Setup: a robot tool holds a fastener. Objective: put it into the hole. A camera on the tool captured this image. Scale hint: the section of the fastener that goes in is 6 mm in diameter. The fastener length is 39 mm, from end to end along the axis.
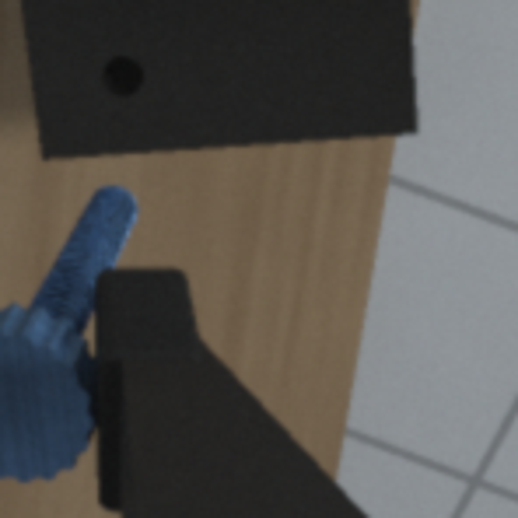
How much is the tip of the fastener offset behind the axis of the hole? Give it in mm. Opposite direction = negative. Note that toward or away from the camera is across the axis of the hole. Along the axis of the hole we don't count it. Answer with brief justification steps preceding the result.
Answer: Tip at [114, 206], hole at [122, 76]
Gap along the axis ≈ 41.3 mm
Pushed straight in, it lands at [132, 87]
Its miss has a component of 9.0 px away from the viewer
Scale that way ≈ 6.08 px/mm
Offset = 9.0 / 6.08 = 1.5 mm
So: 1.5

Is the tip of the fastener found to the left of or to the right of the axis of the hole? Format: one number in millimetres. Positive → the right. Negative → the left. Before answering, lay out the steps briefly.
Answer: Tip at [114, 206], hole at [122, 76]
Gap along the axis ≈ 41.3 mm
Pushed straight in, it lands at [132, 87]
Its miss has a component of 11.3 px to the right
Scale that way ≈ 6.44 px/mm
Offset = 11.3 / 6.44 = 1.8 mm
So: 1.8

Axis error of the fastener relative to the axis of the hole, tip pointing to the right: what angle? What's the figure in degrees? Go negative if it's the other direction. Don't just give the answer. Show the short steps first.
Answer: Tip at [114, 206]
30 mm back along its center line: [42, 347]
If it were straight, that would be at [92, 353]
The difference has a component of 50.5 px to the left
At about 10.84 px/mm, that's 50.5 / 10.84 = 4.7 mm
Its back end leans asin(4.7 / 30) = 9° that way, so its tip points to the right
So: 9
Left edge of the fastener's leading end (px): [90, 200]
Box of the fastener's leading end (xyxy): [90, 184, 138, 228]
